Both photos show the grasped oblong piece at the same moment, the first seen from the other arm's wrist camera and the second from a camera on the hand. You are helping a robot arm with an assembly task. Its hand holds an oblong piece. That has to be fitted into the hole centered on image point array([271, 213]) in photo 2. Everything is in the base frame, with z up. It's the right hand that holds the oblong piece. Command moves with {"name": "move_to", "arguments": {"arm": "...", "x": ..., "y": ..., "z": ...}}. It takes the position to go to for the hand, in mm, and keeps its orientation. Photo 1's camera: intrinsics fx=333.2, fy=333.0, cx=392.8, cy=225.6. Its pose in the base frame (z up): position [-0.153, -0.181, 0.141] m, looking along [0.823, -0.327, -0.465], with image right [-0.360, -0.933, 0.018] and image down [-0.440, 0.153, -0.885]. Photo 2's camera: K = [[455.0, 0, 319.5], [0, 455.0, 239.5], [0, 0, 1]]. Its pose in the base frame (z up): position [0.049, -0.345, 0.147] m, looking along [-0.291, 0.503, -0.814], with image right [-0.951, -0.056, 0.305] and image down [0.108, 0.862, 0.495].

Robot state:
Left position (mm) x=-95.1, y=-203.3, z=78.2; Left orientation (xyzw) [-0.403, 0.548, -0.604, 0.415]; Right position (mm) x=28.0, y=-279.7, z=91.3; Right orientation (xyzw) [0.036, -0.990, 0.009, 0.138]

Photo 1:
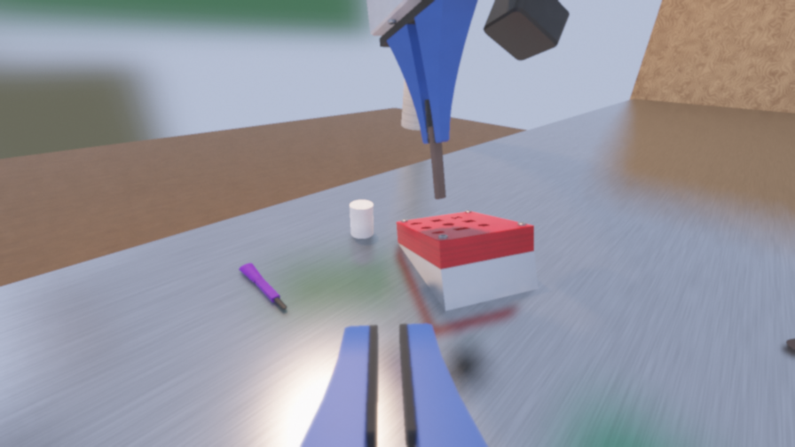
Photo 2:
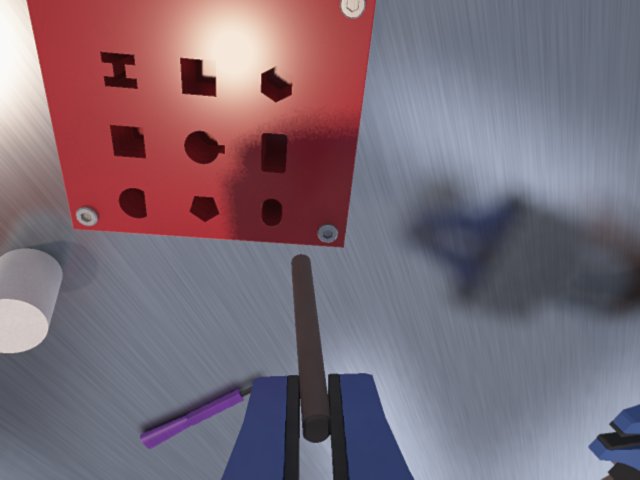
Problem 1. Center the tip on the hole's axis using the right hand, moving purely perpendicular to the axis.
{"name": "move_to", "arguments": {"arm": "right", "x": 36.8, "y": -281.5, "z": 88.6}}

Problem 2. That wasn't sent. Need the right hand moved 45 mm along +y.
{"name": "move_to", "arguments": {"arm": "right", "x": 28.0, "y": -234.7, "z": 91.3}}
